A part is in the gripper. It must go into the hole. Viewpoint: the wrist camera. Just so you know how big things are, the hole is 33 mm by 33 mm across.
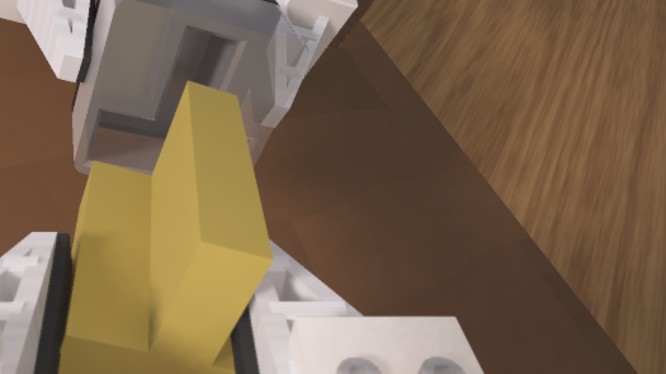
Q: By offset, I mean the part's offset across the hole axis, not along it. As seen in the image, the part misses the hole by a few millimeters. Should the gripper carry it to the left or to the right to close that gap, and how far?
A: To the right, 3.5 mm
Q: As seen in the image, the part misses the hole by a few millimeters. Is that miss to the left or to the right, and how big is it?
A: To the left, 3.5 mm
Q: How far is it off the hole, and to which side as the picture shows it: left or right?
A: 3.5 mm to the left
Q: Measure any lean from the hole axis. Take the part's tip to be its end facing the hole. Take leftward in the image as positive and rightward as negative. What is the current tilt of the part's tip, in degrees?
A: -6.0°
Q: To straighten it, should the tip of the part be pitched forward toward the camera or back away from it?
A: The tip should be pitched forward toward the camera.
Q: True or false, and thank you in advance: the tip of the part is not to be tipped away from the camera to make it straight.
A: True
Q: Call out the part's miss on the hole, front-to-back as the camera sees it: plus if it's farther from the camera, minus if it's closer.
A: +0.7 mm
